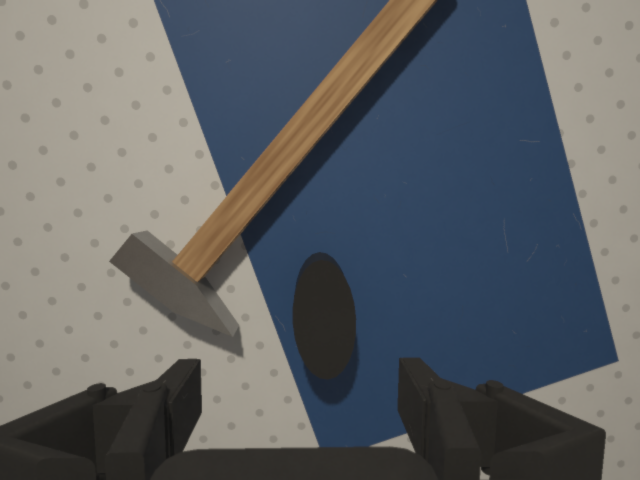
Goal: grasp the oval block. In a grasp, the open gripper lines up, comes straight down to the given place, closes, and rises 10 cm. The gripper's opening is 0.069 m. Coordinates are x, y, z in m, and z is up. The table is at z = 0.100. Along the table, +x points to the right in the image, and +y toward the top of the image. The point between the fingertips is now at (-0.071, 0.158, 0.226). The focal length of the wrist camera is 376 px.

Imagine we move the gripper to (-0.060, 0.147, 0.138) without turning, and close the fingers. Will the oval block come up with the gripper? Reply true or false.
false
